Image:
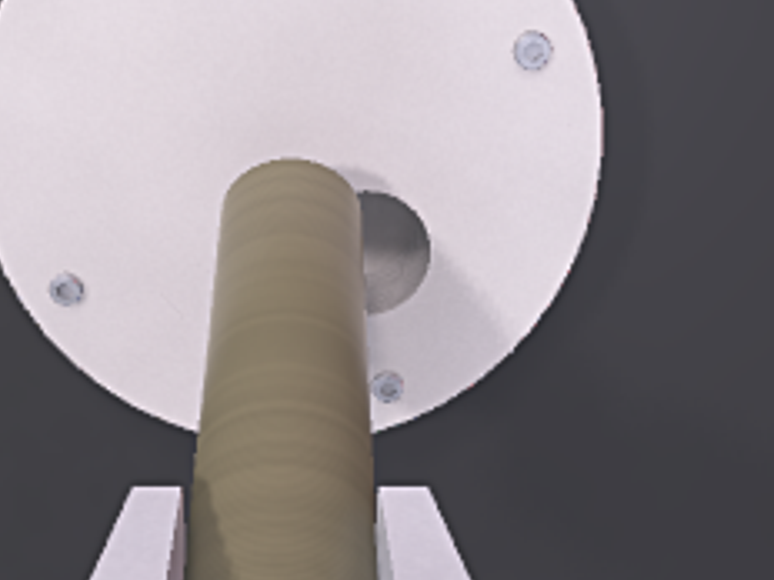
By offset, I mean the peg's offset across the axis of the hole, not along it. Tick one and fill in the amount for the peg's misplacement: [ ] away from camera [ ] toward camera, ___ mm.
Toward camera, 11 mm
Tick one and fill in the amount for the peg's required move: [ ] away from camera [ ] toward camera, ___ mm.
Away from camera, 11 mm
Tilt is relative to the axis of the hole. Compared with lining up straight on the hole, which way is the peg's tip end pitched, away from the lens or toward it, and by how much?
Toward the lens, 18.3°
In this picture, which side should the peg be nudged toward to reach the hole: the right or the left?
It should be nudged toward the right.
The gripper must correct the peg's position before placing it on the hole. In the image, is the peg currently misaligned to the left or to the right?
To the left
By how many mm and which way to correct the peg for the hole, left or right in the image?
10 mm right
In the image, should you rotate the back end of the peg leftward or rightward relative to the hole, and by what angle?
Rightward, 3.9°
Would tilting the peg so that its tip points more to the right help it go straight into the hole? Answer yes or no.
no
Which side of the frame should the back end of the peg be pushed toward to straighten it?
Right
